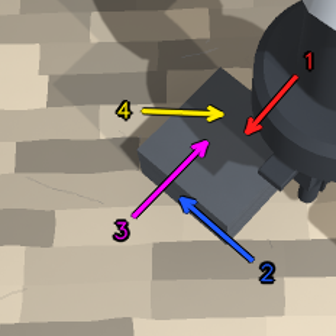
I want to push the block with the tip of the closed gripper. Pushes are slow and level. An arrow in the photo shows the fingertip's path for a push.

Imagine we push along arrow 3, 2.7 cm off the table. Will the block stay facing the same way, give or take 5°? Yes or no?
No
